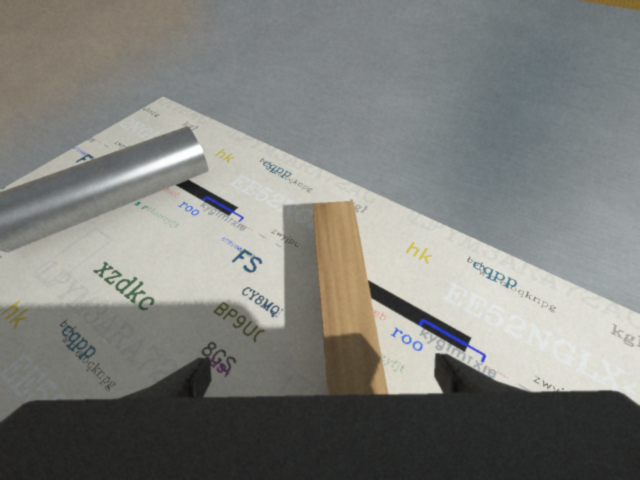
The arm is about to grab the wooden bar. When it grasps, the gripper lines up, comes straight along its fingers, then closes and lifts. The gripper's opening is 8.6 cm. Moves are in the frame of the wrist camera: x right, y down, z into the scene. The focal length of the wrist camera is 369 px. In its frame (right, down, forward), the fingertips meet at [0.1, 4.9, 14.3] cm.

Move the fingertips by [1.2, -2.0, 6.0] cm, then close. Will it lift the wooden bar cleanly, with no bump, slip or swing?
Yes

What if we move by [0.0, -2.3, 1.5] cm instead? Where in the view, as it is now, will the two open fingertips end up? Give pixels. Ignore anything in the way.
[221, 301] and [423, 297]

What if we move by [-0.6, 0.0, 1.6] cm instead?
[208, 355] and [409, 351]
